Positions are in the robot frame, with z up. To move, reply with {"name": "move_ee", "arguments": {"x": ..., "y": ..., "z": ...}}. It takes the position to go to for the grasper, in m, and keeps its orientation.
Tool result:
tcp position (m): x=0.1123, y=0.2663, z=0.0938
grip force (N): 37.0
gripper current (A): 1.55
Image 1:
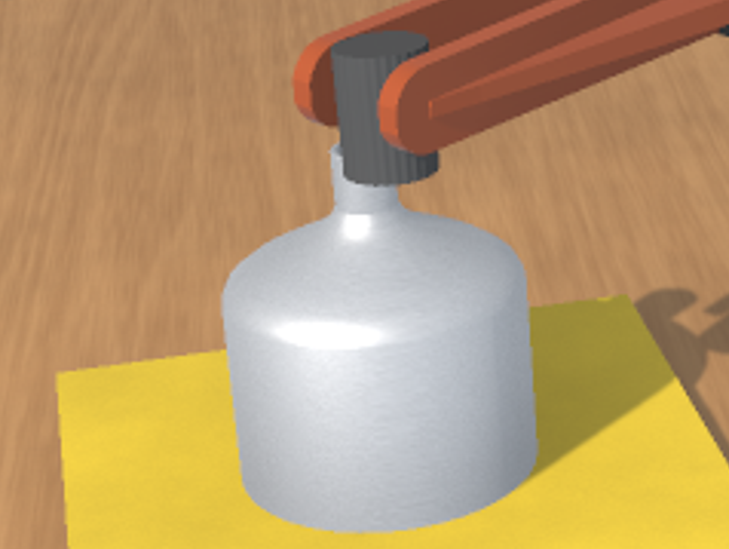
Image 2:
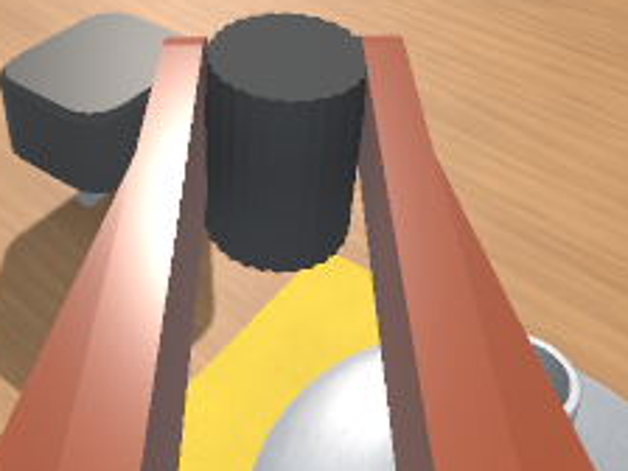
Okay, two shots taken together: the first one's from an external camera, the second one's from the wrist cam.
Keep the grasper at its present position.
{"name": "move_ee", "arguments": {"x": 0.1123, "y": 0.2663, "z": 0.0938}}

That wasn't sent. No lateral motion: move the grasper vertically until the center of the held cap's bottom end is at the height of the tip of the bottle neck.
{"name": "move_ee", "arguments": {"x": 0.1123, "y": 0.2663, "z": 0.0874}}
